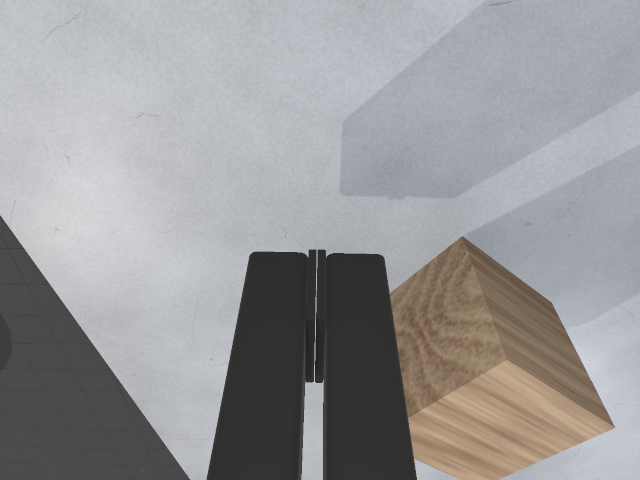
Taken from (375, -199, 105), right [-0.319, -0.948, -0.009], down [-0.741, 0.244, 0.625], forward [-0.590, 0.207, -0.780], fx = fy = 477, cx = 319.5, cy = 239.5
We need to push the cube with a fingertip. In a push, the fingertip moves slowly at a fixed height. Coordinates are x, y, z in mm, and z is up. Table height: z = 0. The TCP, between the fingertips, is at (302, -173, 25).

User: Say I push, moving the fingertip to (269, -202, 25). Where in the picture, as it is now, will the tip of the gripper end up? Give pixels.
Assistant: (463, 345)

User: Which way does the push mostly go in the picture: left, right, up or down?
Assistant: right

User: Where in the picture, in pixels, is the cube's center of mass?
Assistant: (470, 363)

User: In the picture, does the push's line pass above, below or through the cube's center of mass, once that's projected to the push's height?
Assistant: Above it

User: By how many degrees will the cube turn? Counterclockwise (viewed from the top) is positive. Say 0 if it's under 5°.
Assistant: -25

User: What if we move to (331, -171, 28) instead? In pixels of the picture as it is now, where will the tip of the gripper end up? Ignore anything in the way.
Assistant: (259, 194)

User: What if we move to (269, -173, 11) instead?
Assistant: (353, 327)

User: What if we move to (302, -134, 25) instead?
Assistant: (167, 318)

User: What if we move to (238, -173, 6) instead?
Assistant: (377, 375)
